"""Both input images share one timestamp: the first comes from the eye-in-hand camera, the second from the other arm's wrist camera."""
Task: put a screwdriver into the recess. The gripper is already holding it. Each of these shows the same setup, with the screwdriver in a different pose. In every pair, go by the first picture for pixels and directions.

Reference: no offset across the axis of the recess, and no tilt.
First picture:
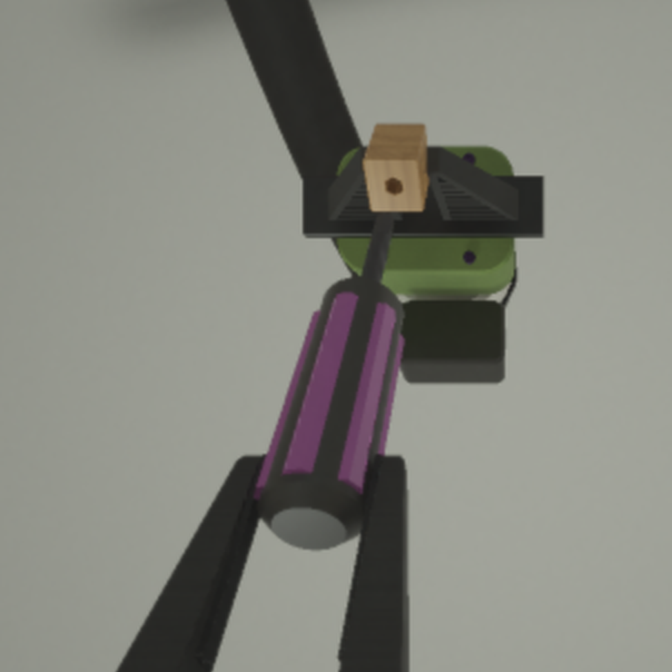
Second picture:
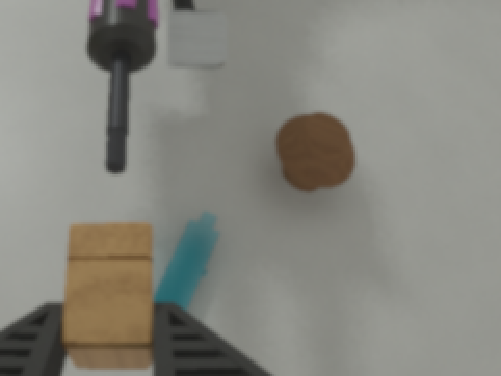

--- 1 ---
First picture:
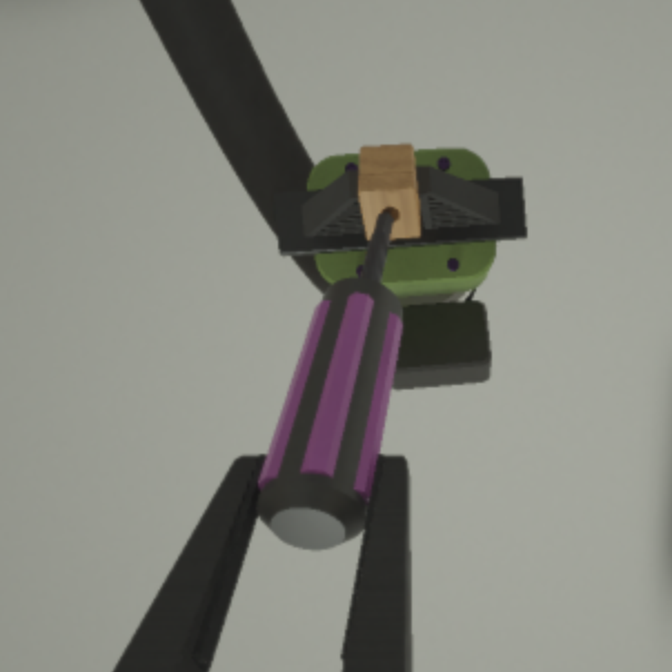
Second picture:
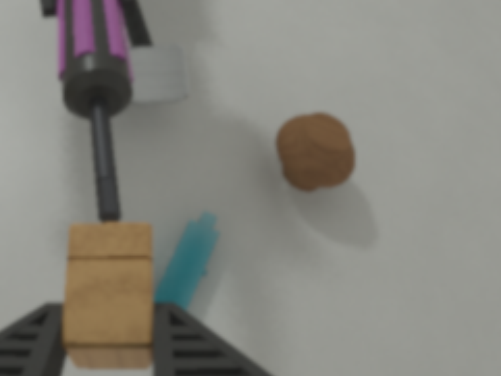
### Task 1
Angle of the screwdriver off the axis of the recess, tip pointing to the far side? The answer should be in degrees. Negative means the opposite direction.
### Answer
3

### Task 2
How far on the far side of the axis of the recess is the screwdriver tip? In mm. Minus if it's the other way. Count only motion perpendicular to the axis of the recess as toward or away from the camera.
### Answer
-3

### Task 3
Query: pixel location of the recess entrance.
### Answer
[390, 214]
